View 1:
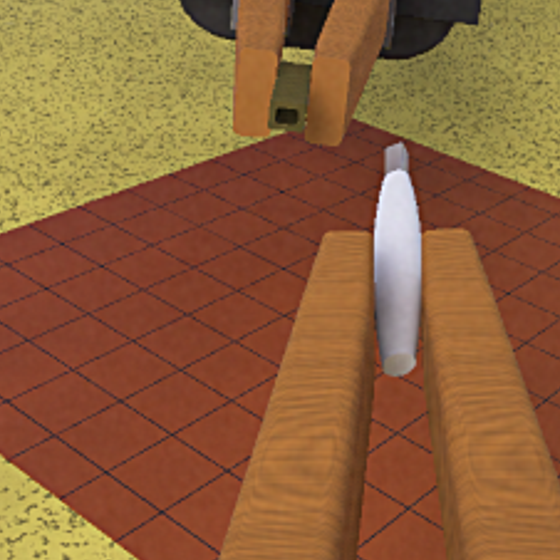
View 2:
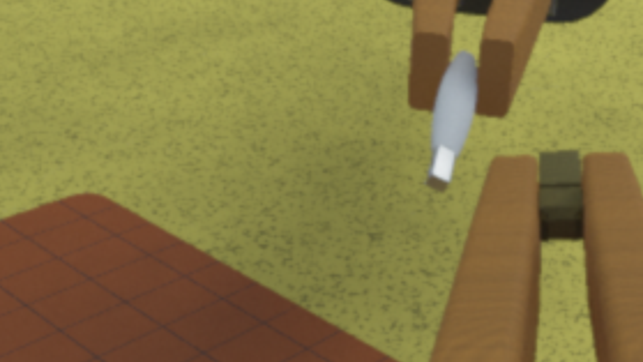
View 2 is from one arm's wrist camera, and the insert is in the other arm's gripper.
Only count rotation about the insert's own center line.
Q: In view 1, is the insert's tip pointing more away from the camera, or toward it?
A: Away
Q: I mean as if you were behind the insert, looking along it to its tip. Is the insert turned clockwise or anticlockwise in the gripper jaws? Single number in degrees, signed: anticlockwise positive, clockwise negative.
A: +23.1
